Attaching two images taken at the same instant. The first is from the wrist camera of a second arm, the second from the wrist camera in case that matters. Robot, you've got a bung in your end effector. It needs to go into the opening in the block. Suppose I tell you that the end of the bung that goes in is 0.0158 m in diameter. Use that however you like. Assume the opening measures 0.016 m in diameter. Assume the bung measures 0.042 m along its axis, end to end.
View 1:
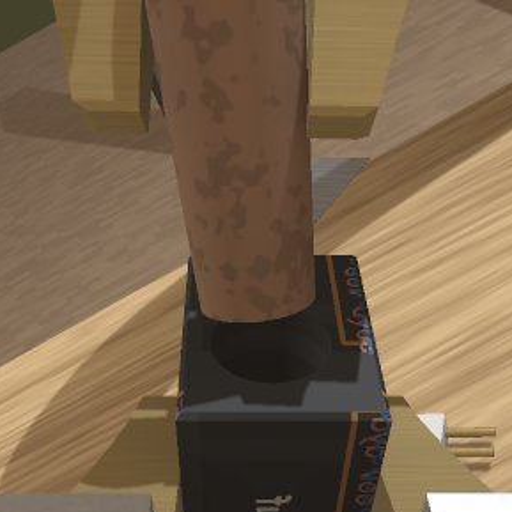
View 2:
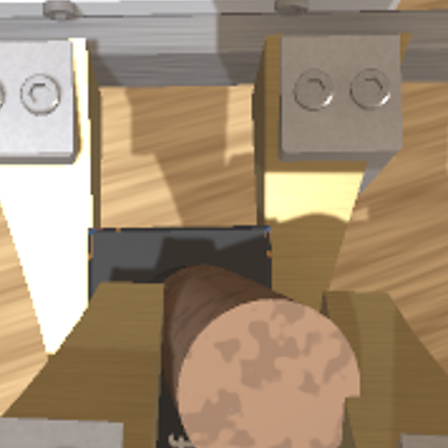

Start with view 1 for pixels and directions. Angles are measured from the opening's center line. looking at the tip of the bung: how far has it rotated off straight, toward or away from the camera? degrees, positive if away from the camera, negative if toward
-16°
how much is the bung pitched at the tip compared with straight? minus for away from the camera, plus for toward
+16°
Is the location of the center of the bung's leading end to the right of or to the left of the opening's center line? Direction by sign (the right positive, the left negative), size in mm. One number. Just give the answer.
-1.9
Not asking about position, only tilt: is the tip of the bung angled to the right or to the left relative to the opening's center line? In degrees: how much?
right, 8 degrees
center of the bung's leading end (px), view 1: (257, 300)
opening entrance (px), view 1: (270, 341)
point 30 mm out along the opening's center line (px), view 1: (281, 110)
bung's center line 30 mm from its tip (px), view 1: (228, 28)
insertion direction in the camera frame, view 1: [0.00, 0.69, 0.72]
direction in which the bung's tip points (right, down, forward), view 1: [0.12, 0.86, 0.49]
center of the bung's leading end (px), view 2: (202, 319)
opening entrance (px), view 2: (188, 323)
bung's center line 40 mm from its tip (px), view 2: (265, 387)
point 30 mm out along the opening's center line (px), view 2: (189, 287)
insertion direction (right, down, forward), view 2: [0.01, 0.12, 0.99]
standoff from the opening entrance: 6.3 mm
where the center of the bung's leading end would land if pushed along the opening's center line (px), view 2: (201, 325)
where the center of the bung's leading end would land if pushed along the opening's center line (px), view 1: (256, 339)
